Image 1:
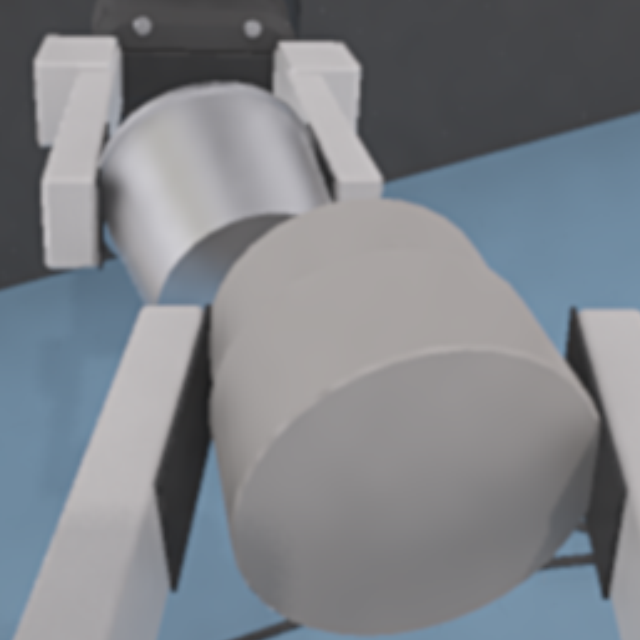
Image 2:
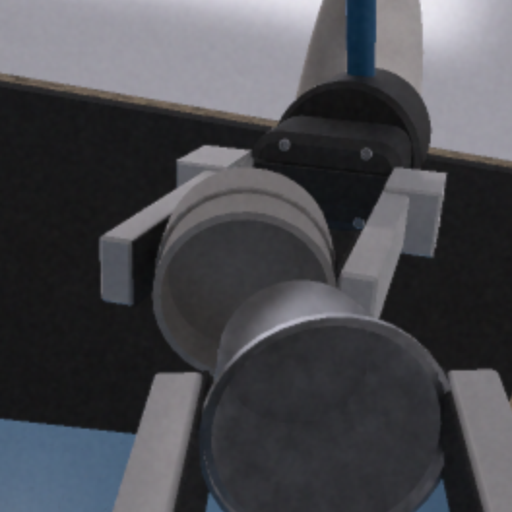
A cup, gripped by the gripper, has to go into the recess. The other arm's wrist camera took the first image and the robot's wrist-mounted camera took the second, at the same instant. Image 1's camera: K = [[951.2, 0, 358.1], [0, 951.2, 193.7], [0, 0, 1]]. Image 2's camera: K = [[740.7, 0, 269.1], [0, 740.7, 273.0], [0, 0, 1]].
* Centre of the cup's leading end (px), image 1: (259, 299)
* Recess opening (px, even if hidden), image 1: (352, 325)
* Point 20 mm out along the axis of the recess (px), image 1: (326, 260)
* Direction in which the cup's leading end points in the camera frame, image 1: [0.35, 0.52, -0.78]
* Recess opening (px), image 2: (245, 300)
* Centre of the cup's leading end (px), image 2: (296, 354)
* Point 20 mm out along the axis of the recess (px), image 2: (243, 335)
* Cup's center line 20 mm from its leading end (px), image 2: (311, 392)
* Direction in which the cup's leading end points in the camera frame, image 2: [-0.12, -0.30, 0.95]
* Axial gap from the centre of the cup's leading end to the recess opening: 18.6 mm
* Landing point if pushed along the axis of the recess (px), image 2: (293, 321)
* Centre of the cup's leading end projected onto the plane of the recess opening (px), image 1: (277, 363)
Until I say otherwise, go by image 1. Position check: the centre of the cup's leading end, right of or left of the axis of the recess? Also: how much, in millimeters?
Left, 13.6 mm
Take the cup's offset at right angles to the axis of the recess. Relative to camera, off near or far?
Far
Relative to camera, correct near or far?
Near
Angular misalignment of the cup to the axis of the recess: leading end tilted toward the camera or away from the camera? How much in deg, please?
Away, 5.9 degrees
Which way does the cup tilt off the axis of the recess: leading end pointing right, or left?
Right
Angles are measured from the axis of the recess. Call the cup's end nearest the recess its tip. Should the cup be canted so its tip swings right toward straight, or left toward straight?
Left
